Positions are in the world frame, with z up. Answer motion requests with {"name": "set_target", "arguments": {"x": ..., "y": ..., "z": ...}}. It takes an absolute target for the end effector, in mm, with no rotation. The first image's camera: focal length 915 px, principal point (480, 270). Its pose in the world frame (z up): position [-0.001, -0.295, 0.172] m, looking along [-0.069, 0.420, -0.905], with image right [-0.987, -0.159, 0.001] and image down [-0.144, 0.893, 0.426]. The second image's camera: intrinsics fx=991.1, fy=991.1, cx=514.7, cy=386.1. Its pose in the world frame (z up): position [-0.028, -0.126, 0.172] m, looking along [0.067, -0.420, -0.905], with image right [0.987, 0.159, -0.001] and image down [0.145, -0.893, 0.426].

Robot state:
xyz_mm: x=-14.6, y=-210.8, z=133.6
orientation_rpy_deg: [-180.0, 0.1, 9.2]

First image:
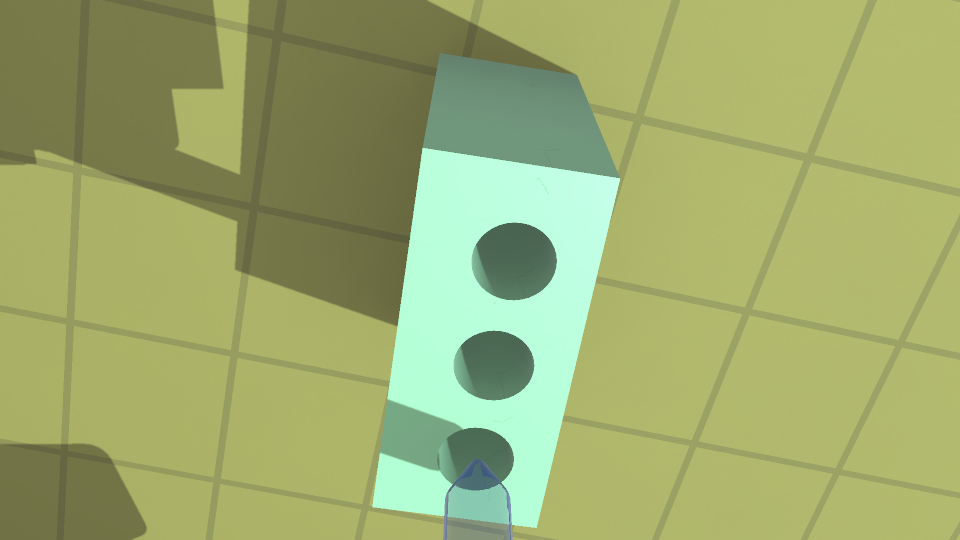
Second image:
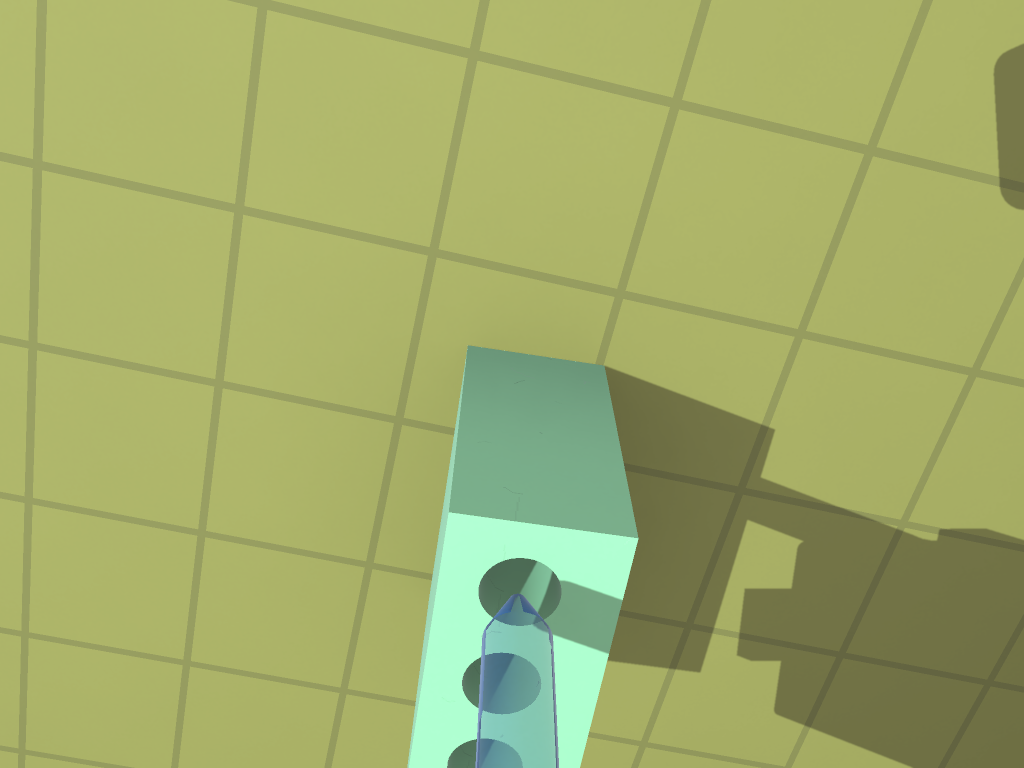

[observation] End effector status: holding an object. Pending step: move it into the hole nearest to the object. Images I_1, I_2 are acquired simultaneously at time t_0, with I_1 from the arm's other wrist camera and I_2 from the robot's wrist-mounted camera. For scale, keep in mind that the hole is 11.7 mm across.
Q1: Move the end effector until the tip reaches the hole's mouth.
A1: {"name": "set_target", "arguments": {"x": -14.3, "y": -210.6, "z": 132.0}}
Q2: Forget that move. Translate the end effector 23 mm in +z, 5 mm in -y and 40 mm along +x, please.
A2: {"name": "set_target", "arguments": {"x": 25.4, "y": -215.8, "z": 156.6}}
